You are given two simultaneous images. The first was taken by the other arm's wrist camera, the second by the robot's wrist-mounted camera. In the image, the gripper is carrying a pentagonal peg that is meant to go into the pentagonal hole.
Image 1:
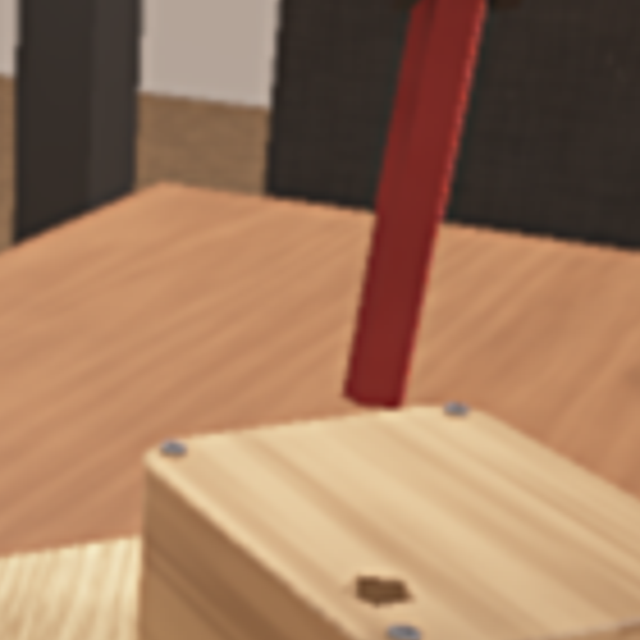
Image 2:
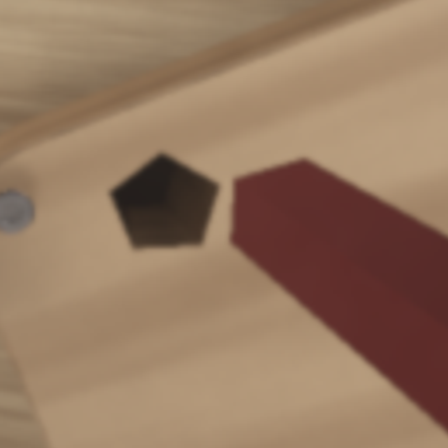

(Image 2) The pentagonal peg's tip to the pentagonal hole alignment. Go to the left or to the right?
Left

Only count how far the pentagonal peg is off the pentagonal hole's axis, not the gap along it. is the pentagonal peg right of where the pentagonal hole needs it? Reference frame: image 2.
yes

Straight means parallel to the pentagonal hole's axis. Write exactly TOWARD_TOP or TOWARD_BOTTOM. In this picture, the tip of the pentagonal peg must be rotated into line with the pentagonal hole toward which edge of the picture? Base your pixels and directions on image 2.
TOWARD_BOTTOM

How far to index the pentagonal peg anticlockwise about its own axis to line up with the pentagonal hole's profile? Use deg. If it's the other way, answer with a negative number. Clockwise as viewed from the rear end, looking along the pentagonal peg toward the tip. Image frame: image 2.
23

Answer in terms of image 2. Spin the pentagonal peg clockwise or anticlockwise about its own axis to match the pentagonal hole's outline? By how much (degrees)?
23° anticlockwise

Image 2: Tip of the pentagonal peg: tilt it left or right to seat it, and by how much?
Right by 6°

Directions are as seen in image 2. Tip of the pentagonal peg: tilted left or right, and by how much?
Left by 6°
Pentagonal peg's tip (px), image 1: (374, 402)
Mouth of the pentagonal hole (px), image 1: (378, 590)
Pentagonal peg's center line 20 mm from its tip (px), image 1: (405, 241)
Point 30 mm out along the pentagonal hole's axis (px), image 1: (406, 366)
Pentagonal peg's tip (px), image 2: (281, 210)
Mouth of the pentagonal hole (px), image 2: (164, 204)
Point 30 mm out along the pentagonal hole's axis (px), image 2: (206, 249)
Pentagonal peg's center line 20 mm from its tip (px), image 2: (377, 277)
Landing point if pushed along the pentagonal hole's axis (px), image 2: (235, 181)
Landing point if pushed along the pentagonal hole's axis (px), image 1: (354, 570)
